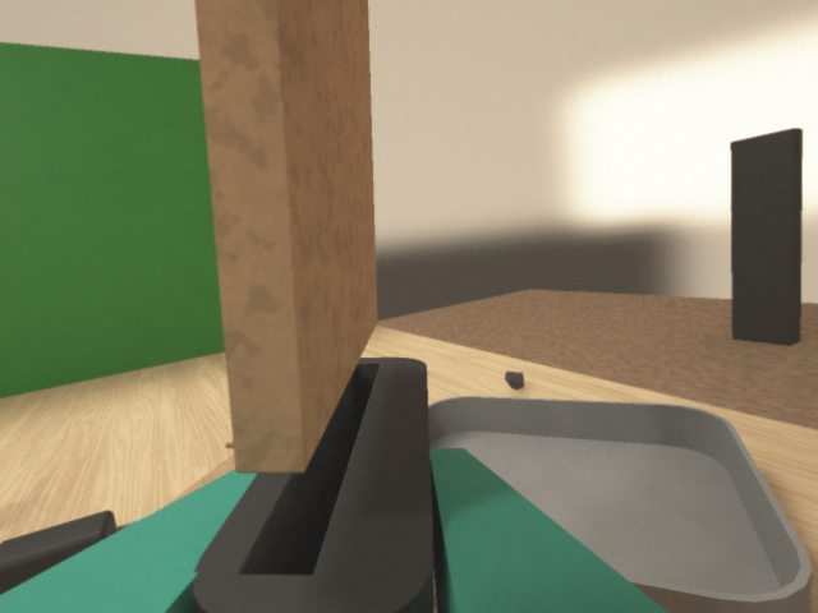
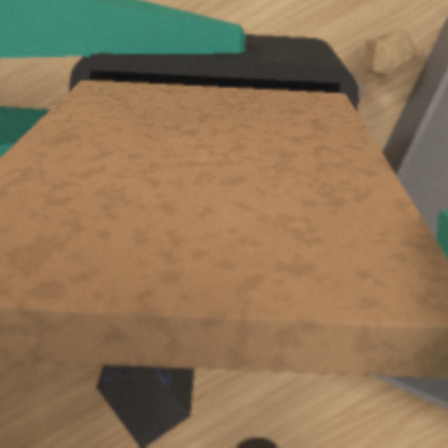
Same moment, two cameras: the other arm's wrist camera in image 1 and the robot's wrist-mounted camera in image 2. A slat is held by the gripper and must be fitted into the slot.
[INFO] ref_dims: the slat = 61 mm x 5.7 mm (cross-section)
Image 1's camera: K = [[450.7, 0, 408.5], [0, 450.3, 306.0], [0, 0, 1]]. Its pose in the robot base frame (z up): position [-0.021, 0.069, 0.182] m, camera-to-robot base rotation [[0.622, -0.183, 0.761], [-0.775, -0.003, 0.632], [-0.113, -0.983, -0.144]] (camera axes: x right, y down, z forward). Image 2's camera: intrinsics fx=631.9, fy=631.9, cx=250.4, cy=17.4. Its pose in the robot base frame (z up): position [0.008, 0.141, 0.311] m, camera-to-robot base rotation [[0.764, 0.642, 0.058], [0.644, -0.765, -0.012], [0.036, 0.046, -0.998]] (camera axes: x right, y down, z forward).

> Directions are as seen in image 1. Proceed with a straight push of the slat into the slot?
Yes. It's lined up and straight, so push it straight in.
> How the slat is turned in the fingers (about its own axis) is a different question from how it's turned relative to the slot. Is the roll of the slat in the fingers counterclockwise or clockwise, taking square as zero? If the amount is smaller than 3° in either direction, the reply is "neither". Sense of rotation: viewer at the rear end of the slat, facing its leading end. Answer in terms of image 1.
Clockwise
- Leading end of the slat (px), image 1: [338, 364]
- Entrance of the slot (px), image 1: [341, 421]
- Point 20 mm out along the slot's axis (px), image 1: [335, 290]
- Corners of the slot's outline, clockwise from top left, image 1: [352, 363], [380, 363], [312, 573], [240, 572]
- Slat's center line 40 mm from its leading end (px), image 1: [325, 76]
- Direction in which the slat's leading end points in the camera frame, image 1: [0.02, 0.99, 0.16]
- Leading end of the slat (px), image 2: [213, 98]
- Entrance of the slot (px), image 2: [214, 89]
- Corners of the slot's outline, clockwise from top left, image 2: [89, 70], [339, 83], [338, 107], [89, 95]
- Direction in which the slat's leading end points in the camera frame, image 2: [-0.01, -0.14, 0.99]
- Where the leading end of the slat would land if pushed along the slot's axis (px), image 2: [215, 89]
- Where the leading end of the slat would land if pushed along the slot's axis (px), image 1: [340, 421]
